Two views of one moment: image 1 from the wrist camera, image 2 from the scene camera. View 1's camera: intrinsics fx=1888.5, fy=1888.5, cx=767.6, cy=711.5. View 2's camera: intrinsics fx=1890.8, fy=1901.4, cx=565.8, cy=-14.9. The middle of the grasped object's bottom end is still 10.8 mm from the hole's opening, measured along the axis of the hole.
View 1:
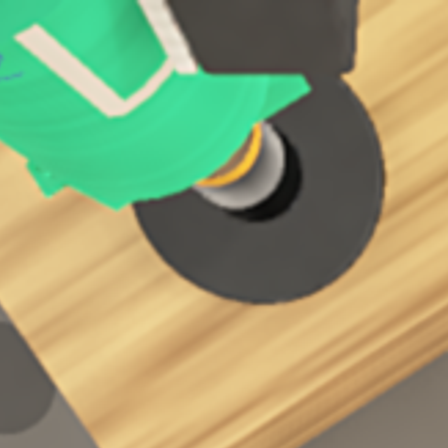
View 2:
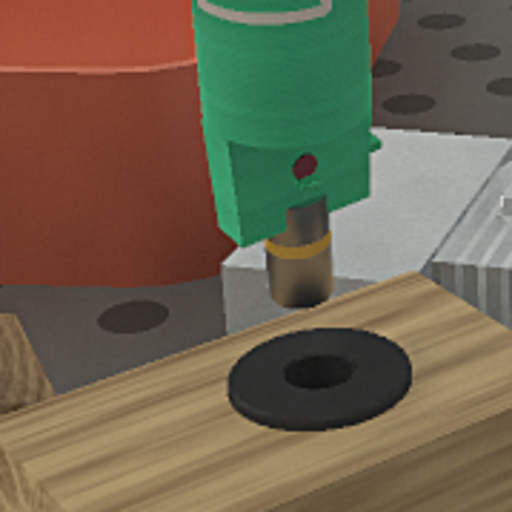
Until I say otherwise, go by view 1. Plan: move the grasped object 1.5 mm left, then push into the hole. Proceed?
No. Swing the grasped object's tail end 9° down in the image, pivoting on its tip. Then make that move, and slide it straight in.
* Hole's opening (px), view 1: x=252, y=172
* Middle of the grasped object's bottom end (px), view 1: x=236, y=160
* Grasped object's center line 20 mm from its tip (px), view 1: x=156, y=83
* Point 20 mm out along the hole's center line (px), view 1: x=184, y=148
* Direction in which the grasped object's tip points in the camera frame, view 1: [0.00, -0.02, 1.00]
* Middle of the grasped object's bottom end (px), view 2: x=301, y=290
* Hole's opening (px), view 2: x=319, y=370
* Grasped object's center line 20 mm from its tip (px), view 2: x=290, y=147
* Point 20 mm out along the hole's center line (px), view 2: x=309, y=218
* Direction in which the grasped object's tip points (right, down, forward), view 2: [0.00, 0.89, 0.46]
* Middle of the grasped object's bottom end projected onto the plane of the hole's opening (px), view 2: x=307, y=370
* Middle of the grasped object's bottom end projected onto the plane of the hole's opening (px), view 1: x=269, y=172
